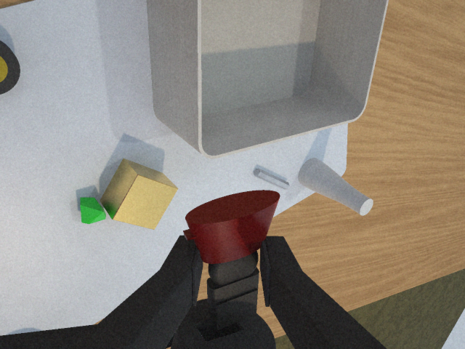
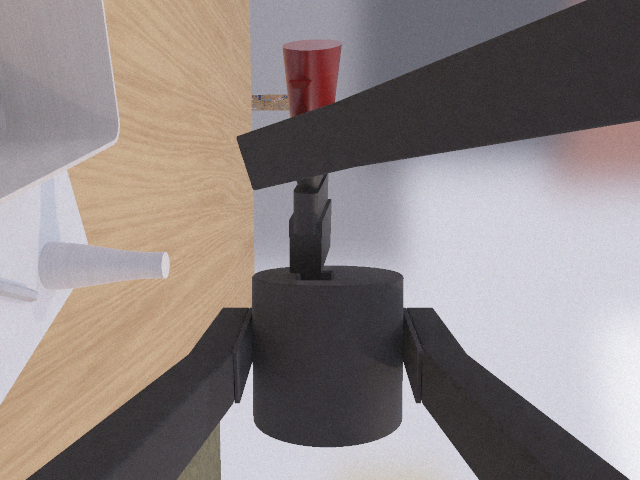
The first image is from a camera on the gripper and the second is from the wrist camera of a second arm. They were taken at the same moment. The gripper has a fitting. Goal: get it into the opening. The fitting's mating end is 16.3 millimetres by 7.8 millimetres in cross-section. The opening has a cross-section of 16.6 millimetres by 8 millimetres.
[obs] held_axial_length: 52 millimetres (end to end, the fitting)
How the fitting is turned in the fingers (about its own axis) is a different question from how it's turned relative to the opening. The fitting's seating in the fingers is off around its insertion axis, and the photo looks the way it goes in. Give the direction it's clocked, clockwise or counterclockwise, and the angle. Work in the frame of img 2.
counterclockwise, 26°

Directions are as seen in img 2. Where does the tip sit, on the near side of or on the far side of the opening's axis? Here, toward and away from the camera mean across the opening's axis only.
far side

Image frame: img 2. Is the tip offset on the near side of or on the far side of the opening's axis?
far side

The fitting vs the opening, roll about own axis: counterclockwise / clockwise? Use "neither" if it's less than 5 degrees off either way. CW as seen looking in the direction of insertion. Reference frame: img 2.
clockwise

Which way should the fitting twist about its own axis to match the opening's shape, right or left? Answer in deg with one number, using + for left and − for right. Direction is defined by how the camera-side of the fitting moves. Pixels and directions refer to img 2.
-8

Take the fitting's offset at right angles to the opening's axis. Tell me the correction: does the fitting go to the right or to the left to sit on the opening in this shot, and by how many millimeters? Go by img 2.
To the right, 1 millimeter

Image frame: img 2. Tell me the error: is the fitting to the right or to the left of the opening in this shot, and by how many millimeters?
To the left, 1 millimeter

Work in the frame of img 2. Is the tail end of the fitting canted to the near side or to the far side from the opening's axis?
near side

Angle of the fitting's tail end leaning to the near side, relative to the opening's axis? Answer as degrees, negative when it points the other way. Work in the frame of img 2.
20

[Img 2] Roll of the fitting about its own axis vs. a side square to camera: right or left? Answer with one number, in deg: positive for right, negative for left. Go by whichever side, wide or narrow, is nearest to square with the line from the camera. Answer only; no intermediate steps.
-10
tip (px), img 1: [232, 315]
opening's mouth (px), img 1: [219, 326]
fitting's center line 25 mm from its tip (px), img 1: [233, 268]
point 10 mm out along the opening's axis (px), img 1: [226, 305]
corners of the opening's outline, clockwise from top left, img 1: [195, 324], [231, 314], [242, 329], [206, 340]
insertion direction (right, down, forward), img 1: [-0.28, 0.90, 0.34]
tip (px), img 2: [310, 260]
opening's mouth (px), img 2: [315, 275]
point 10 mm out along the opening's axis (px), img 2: [314, 234]
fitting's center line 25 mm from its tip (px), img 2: [312, 165]
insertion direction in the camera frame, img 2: [0.00, 1.00, 0.07]
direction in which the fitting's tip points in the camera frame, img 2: [-0.02, 0.92, 0.40]
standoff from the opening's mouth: 3 mm
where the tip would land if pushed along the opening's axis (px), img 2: [310, 271]
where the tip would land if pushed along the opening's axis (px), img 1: [230, 321]

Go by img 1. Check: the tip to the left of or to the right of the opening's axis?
right

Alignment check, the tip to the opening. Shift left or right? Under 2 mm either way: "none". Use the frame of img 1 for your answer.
left
